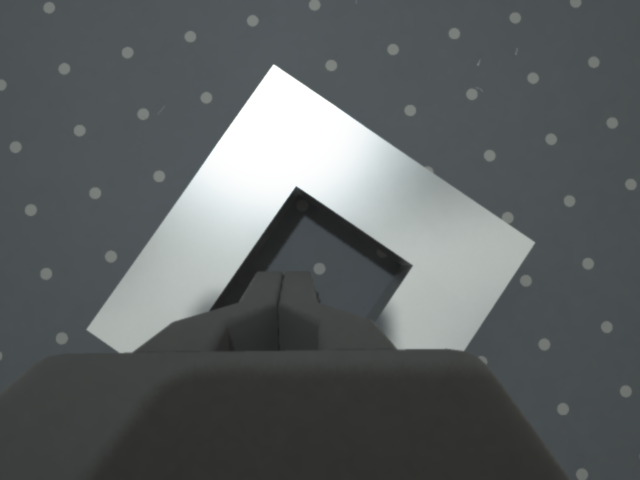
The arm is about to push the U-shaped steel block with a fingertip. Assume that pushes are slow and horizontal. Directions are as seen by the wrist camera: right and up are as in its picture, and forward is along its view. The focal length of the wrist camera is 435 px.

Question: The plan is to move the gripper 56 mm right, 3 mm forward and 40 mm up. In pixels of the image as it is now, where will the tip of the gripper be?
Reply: (452, 185)

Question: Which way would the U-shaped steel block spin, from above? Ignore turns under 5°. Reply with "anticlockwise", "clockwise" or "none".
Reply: none
